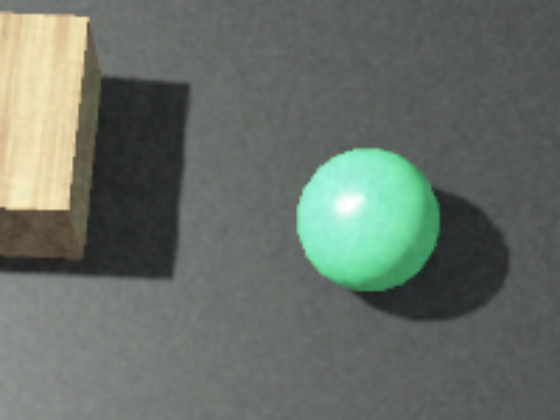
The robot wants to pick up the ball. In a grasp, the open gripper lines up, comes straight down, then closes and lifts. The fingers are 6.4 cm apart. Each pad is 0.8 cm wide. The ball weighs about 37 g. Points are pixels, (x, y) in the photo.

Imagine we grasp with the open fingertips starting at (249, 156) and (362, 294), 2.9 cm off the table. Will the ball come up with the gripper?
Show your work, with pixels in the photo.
Way in: clear.
The fingers overlap it by 1.5 cm from their tips.
They only catch its edge, so the first finger pushes it aside.
Answer: No.
